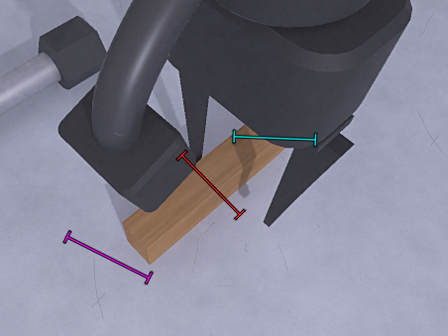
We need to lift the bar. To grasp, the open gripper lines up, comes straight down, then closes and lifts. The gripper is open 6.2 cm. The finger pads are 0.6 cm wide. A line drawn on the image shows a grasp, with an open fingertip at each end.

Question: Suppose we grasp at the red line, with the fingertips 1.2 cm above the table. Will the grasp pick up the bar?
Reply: Yes
